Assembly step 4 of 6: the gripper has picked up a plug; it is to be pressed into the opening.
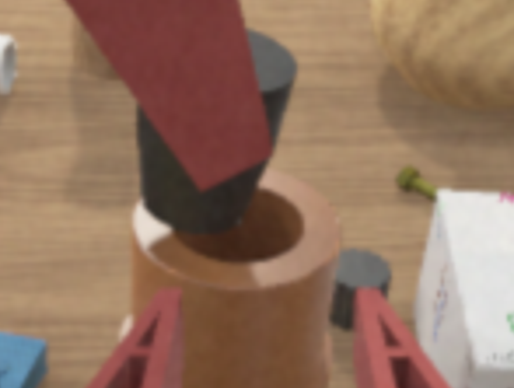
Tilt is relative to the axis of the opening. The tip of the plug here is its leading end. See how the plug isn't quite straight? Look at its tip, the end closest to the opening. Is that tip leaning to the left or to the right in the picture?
Left

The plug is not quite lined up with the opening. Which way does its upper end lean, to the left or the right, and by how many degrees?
To the right, 6°

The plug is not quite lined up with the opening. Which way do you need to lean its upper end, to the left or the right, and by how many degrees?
To the left, 6°

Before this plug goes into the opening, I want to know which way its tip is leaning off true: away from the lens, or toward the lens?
Toward the lens

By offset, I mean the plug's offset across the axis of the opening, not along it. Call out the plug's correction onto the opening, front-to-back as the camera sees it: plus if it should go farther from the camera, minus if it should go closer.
+3.8 mm

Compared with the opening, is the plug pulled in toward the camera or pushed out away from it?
Pulled in

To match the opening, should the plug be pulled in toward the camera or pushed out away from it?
Pushed out

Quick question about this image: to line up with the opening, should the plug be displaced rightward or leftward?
It should be displaced rightward.

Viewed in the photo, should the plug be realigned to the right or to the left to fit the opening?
Right

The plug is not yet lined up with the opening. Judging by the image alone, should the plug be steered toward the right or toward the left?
Toward the right
